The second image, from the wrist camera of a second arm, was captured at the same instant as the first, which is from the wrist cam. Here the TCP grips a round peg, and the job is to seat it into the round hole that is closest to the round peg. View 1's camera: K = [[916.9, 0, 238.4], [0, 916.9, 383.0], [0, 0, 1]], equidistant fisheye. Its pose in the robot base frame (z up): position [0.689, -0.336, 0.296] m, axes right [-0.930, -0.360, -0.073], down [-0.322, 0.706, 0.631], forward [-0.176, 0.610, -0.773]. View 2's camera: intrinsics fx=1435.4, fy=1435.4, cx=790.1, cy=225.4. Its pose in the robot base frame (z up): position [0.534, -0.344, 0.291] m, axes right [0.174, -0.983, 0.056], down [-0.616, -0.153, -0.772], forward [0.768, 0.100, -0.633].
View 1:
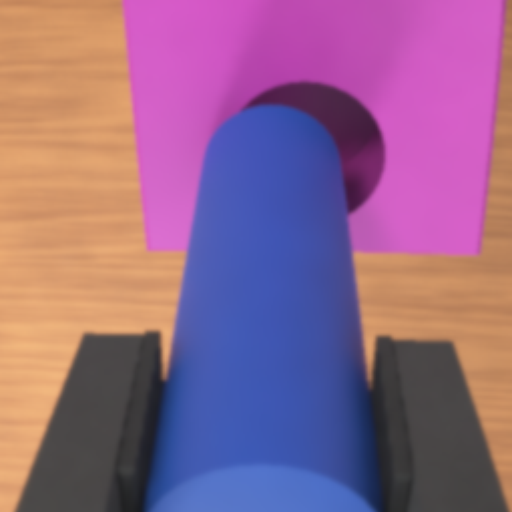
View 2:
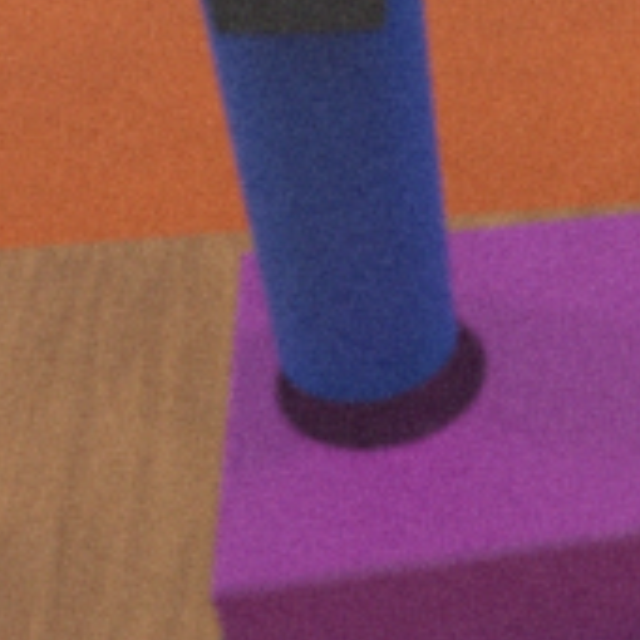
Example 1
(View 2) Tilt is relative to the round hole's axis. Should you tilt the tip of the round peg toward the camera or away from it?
toward

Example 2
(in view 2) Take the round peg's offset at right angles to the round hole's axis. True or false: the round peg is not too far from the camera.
False

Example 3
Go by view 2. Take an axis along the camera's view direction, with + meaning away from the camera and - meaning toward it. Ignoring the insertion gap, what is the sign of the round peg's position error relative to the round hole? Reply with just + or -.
+
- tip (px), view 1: [271, 168]
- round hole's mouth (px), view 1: [305, 156]
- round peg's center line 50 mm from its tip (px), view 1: [268, 330]
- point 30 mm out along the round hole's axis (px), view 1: [303, 241]
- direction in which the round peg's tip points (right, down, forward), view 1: [0.04, -0.62, 0.79]
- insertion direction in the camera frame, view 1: [0.07, -0.63, 0.77]
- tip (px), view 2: [367, 336]
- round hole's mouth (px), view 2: [382, 373]
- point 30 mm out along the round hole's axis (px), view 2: [352, 202]
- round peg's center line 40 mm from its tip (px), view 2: [331, 105]
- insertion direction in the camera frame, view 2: [-0.06, 0.77, 0.63]
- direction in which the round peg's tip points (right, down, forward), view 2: [-0.08, 0.75, 0.65]
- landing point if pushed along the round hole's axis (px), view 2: [369, 345]
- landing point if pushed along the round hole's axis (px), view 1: [272, 164]
